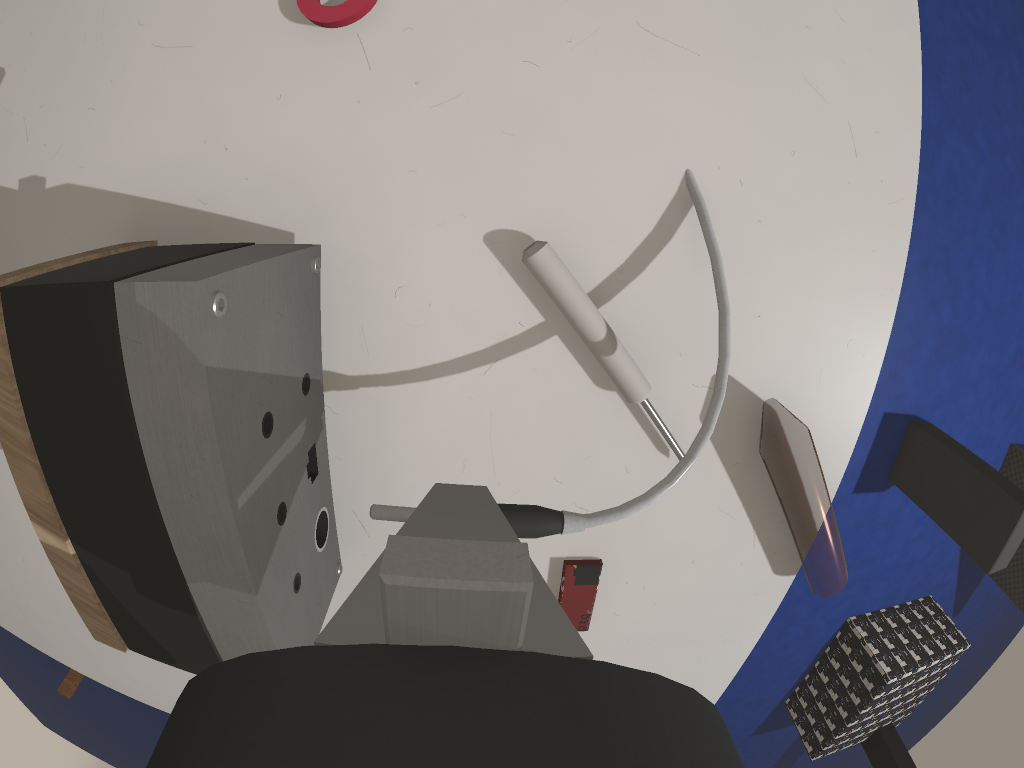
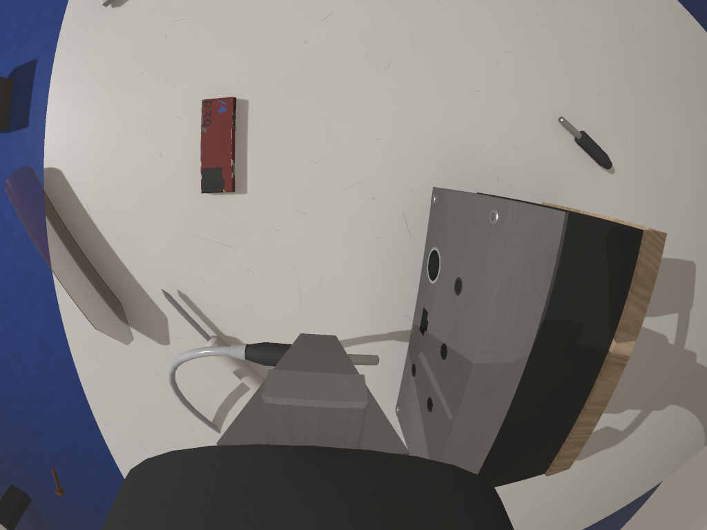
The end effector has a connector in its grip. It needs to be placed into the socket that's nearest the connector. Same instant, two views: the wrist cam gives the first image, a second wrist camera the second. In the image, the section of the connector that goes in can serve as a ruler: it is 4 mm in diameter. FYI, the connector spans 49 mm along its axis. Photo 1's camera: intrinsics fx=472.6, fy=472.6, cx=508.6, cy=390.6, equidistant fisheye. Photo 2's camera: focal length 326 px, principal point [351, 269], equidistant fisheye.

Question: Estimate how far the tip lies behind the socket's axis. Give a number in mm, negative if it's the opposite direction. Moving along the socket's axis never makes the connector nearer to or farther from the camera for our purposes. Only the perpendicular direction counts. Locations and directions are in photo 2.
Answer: 3
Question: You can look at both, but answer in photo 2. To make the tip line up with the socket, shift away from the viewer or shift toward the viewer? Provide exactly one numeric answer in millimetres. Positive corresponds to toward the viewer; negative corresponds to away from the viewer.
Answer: 3
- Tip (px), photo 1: [370, 511]
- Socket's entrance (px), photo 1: [281, 513]
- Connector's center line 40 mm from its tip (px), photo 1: [526, 521]
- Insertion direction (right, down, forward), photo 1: [-1.00, -0.08, -0.06]
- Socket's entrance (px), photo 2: [443, 351]
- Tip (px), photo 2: [378, 360]
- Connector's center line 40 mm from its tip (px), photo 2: [271, 354]
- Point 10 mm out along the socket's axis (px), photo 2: [419, 351]
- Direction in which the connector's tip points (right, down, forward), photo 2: [0.99, 0.07, 0.09]
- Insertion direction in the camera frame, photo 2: [0.99, 0.06, 0.12]
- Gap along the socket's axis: 25 mm
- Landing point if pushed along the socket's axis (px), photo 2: [440, 359]
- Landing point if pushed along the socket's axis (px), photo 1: [280, 499]
